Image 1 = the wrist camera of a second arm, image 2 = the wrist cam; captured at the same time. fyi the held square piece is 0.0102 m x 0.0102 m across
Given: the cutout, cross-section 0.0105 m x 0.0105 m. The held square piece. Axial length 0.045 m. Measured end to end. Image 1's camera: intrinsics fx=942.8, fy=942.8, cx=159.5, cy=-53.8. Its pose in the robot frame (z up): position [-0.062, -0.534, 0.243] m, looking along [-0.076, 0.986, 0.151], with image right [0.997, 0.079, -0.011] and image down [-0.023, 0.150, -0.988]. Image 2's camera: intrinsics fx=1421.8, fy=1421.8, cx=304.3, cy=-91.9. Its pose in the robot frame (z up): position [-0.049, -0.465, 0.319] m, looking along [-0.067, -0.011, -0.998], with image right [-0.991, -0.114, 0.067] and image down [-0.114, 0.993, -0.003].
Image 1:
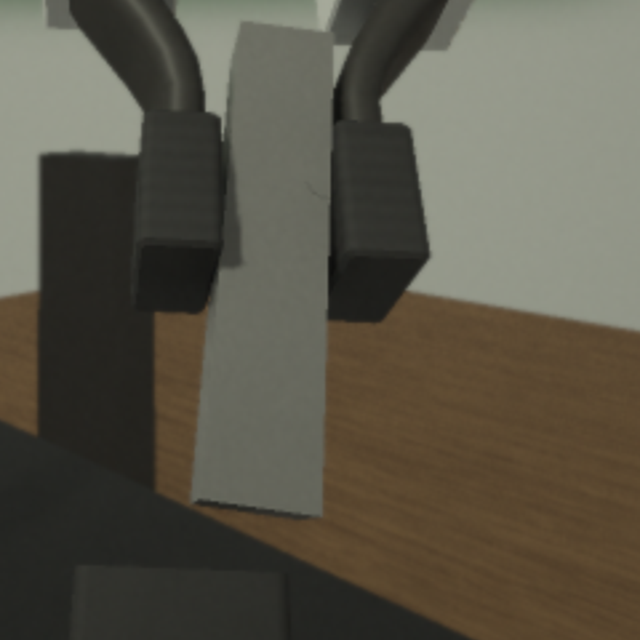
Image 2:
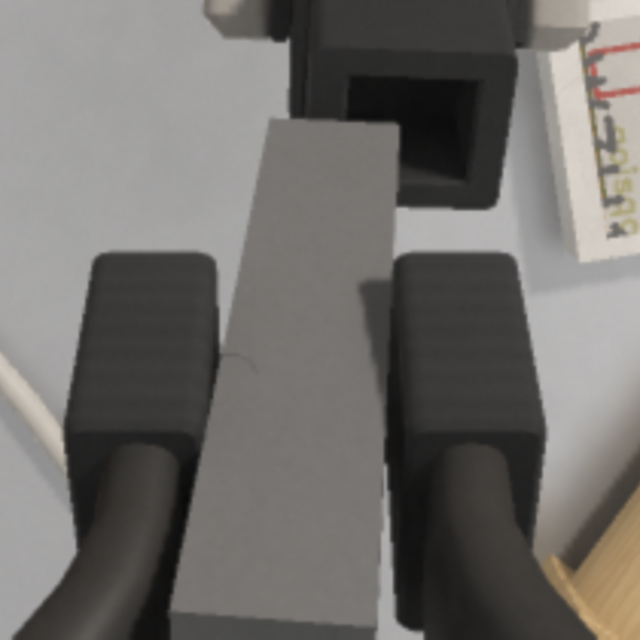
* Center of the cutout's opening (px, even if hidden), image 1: [179, 580]
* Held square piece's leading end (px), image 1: [252, 510]
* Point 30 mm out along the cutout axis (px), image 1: [184, 233]
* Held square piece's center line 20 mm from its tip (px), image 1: [266, 276]
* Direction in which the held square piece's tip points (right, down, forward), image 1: [-0.12, 0.83, -0.54]
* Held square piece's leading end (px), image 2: [333, 175]
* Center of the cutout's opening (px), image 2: [408, 131]
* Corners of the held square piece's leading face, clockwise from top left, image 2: [269, 117], [399, 124], [395, 231], [270, 224]
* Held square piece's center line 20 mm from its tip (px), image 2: [313, 347]
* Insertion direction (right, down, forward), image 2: [0.00, -0.50, 0.86]
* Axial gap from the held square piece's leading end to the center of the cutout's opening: 5.4 mm
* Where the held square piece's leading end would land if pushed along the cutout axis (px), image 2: [332, 132]
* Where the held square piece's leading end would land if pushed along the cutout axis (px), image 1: [254, 584]
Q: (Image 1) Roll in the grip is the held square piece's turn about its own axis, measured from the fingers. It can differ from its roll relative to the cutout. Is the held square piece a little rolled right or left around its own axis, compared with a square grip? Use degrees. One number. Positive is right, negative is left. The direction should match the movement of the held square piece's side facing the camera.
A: 0
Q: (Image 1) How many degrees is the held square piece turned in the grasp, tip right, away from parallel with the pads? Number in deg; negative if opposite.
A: -5
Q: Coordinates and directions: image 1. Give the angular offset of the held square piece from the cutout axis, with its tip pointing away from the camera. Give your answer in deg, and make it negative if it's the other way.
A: 6
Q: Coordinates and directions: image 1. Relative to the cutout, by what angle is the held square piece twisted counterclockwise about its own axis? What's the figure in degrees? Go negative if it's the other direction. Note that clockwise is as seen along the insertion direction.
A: 3
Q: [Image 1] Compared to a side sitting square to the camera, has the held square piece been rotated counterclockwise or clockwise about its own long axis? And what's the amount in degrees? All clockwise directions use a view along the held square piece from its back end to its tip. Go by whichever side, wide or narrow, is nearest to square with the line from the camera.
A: 7° counterclockwise
